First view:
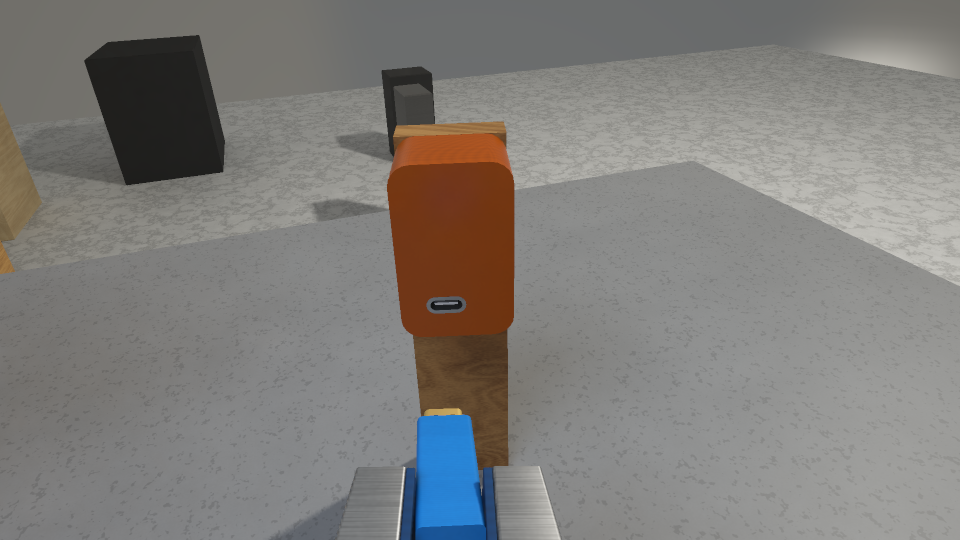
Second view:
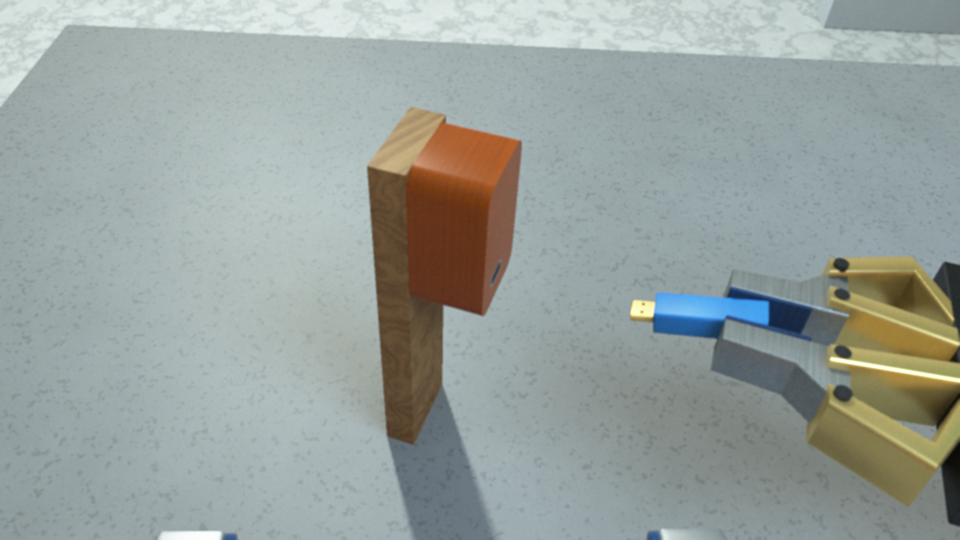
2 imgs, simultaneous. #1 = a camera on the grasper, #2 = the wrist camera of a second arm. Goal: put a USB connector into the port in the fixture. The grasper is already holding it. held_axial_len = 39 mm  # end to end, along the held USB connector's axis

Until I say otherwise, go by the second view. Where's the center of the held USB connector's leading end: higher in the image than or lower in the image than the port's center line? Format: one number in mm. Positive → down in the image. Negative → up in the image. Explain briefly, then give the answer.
Tip at (631, 310), port at (495, 273)
Gap along the axis ≈ 44.1 mm
Pushed straight in, it lands at (495, 273)
Its miss has a component of 0.7 px down in the image
Scale that way ≈ 3.13 px/mm
Offset = 0.7 / 3.13 = 0.2 mm
So: 0.2

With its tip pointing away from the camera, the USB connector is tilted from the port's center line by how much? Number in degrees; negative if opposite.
6

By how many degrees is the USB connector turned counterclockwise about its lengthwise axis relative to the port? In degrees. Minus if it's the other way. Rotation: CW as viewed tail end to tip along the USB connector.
-3

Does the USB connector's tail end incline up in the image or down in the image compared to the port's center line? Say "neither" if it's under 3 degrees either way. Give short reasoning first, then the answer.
Tip at (631, 310)
30 mm back along its center line: (733, 319)
If it were straight, that would be at (730, 336)
The difference has a component of 17.4 px up in the image
At about 3.35 px/mm, that's 17.4 / 3.35 = 5.2 mm
Its tail end leans asin(5.2 / 30) = 10° that way, so its tip points down in the image
So: Up
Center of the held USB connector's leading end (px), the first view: (443, 413)
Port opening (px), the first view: (446, 305)
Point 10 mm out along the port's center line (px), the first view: (446, 325)
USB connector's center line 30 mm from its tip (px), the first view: (448, 506)
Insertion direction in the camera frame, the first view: [-0.03, -0.49, 0.87]
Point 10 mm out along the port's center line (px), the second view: (525, 281)
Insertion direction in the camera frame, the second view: [-0.94, -0.26, 0.21]
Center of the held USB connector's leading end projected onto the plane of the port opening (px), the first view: (445, 305)

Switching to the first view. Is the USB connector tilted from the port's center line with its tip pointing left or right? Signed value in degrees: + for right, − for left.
-2

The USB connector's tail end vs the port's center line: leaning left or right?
Right

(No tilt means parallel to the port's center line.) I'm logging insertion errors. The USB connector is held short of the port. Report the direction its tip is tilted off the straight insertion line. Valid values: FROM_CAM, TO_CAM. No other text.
FROM_CAM

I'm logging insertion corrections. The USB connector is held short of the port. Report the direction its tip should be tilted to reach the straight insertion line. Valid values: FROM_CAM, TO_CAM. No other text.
TO_CAM
